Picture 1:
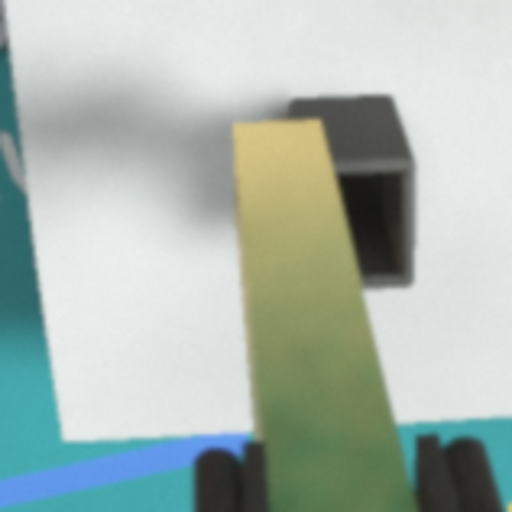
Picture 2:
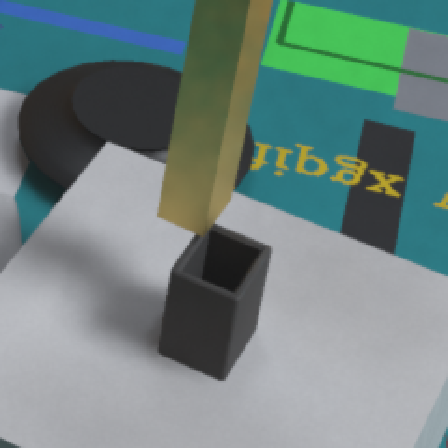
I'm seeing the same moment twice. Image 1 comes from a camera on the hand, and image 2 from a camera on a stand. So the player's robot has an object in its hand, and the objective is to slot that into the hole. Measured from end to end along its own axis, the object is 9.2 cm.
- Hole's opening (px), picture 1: [358, 228]
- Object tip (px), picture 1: [277, 175]
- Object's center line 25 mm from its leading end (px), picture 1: [292, 272]
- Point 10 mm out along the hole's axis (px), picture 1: [366, 265]
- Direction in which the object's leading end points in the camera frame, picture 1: [-0.11, -0.51, 0.85]
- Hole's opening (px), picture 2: [221, 258]
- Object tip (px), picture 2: [194, 207]
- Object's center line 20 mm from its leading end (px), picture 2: [208, 133]
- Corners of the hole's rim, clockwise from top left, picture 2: [210, 227], [261, 247], [233, 290], [181, 268]
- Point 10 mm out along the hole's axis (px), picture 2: [228, 221]
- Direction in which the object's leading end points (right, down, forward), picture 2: [-0.05, 0.84, 0.54]
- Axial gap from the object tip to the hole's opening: 2.0 mm
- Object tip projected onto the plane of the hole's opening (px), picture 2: [193, 215]
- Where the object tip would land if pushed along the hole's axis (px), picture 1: [276, 168]
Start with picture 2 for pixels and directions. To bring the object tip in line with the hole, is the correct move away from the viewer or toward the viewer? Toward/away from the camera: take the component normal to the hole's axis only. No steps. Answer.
Toward
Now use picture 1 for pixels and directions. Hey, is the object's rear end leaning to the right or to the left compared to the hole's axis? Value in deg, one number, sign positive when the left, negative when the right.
-1.2
